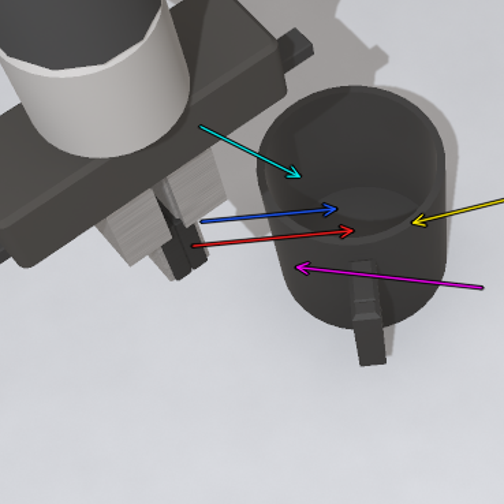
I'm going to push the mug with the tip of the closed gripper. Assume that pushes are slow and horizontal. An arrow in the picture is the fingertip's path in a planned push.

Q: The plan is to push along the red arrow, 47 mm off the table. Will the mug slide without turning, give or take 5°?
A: No
